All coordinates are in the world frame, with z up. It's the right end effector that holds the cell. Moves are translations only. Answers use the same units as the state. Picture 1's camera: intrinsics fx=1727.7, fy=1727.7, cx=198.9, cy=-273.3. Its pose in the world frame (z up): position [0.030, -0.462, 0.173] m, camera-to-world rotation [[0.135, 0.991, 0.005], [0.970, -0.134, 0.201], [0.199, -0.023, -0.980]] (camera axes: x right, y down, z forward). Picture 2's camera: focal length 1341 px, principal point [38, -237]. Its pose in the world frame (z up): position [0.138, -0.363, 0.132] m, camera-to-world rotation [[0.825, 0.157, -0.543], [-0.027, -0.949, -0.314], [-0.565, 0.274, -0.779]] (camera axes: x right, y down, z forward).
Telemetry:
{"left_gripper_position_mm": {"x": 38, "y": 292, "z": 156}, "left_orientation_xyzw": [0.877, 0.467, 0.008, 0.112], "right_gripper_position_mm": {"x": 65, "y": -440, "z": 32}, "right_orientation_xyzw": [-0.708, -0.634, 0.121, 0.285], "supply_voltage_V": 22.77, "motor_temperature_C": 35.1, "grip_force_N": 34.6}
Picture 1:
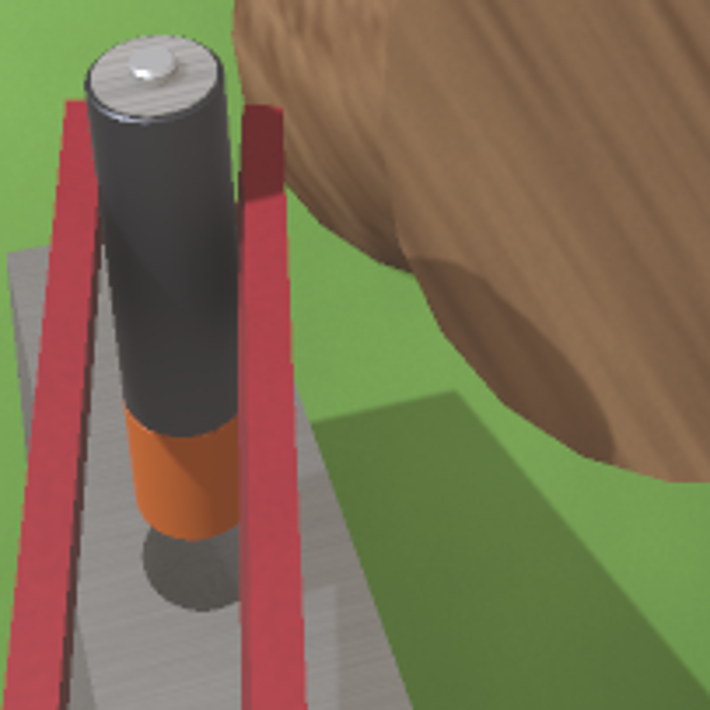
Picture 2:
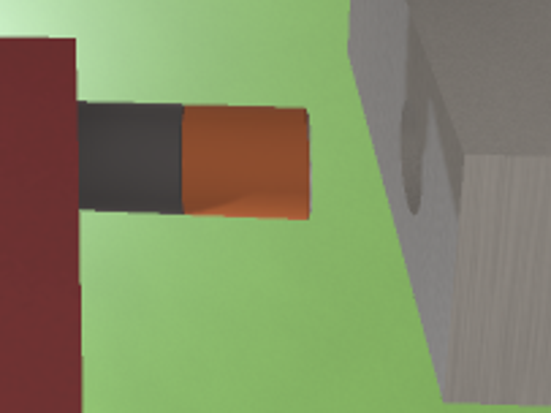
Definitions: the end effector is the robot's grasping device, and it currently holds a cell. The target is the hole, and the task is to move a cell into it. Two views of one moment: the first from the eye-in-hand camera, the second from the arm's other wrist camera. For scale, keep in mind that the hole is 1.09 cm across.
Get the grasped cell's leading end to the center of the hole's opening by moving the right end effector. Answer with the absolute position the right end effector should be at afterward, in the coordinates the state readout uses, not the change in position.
{"x": 73, "y": -439, "z": 27}
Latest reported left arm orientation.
[0.877, 0.467, 0.008, 0.112]
